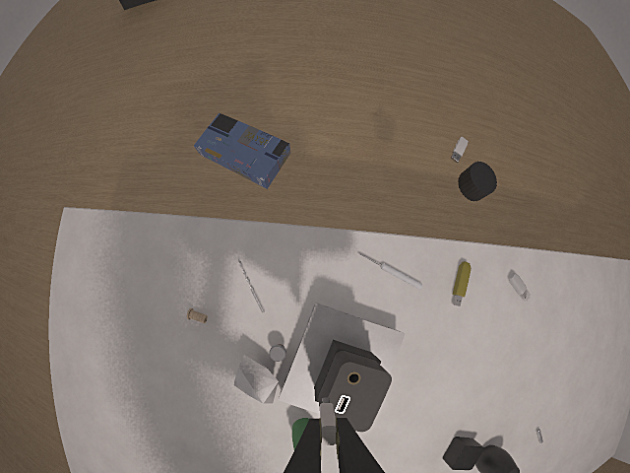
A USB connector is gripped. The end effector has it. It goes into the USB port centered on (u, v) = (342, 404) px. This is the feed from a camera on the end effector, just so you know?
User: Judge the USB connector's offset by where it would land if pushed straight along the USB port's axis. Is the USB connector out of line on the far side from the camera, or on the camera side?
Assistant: On the camera side, 8 mm.
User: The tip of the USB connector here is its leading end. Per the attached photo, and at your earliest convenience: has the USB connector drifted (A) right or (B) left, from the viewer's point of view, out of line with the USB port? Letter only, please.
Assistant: B
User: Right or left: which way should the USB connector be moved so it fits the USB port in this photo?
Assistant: right
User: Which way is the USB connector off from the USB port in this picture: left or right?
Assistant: left
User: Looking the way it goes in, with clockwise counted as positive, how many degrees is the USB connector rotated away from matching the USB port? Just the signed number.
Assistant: -20.5
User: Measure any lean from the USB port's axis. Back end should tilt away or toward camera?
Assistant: away
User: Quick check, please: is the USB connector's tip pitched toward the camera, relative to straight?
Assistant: No
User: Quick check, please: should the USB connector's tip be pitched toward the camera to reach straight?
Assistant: Yes
